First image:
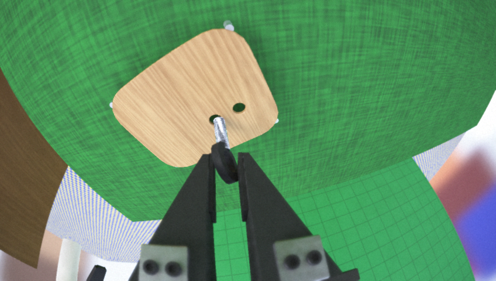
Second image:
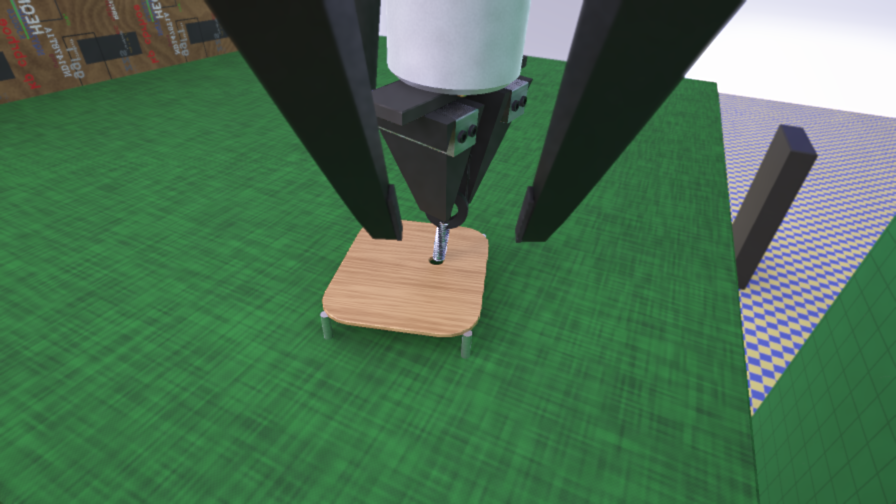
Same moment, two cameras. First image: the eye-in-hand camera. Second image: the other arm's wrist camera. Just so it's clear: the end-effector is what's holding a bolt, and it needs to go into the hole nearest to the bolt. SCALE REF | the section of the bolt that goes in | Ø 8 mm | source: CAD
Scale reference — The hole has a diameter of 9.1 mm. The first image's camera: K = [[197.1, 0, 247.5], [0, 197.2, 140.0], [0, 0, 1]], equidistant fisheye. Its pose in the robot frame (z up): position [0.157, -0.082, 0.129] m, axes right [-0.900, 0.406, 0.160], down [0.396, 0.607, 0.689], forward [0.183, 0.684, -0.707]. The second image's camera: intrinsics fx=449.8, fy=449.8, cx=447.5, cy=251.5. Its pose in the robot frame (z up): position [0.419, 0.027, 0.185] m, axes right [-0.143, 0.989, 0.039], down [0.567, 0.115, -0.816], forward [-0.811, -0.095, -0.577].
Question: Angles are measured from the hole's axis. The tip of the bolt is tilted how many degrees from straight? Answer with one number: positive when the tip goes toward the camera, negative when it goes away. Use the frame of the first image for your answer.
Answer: +4.9°
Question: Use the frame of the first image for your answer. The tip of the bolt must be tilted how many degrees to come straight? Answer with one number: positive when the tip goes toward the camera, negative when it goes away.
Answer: -4.9°
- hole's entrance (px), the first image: [215, 120]
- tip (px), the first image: [219, 120]
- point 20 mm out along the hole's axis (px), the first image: [216, 139]
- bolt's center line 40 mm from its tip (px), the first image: [227, 168]
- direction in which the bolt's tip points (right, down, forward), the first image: [-0.21, -0.74, 0.64]
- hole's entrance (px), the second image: [436, 260]
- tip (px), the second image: [438, 257]
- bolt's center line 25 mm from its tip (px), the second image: [444, 224]
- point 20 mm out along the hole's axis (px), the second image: [437, 233]
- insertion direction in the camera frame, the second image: [-0.04, 0.82, 0.58]
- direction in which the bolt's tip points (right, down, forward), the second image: [-0.14, 0.81, 0.58]
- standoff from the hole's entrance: 1 mm
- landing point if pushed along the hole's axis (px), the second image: [438, 258]
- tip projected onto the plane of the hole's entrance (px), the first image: [218, 120]
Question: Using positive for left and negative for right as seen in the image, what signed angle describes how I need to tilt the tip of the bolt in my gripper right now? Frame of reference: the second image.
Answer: -5.8°
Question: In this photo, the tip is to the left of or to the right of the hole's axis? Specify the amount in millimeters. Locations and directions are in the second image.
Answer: right, 1 mm
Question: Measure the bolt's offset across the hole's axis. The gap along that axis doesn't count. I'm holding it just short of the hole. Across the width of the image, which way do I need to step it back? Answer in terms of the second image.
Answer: To the left.
